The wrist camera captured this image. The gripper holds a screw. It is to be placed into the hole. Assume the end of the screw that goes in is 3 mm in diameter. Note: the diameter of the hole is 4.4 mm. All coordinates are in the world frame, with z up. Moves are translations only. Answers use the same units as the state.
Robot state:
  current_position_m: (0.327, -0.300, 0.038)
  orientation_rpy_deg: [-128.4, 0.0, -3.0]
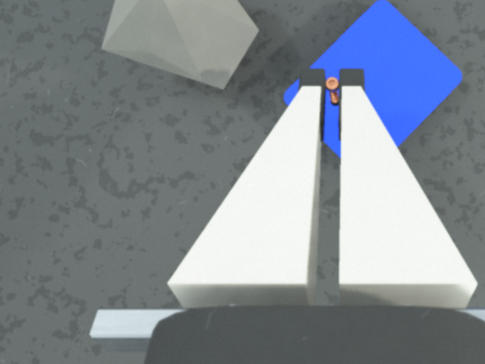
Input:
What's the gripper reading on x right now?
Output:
0.327
